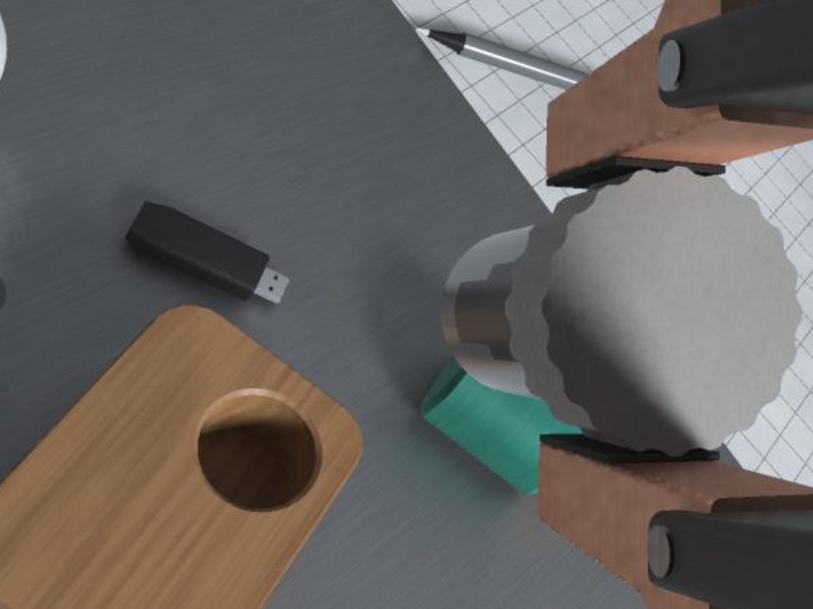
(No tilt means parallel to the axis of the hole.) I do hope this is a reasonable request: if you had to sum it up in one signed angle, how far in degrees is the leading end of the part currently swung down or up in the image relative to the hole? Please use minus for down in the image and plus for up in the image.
+27°
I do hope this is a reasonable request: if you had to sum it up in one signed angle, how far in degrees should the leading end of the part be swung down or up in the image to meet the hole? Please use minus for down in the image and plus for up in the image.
-27°
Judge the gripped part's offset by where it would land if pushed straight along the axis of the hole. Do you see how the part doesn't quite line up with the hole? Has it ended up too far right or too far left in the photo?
It's ended up too far right.
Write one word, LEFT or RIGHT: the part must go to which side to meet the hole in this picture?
LEFT
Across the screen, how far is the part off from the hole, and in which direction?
13.8 mm to the right
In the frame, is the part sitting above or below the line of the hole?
Below
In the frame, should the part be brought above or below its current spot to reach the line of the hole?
Above
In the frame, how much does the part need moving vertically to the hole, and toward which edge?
5.7 mm, toward the top edge
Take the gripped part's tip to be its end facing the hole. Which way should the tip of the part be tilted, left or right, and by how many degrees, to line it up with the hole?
Left, 6 degrees
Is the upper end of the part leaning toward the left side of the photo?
Yes
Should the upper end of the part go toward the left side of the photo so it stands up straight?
No
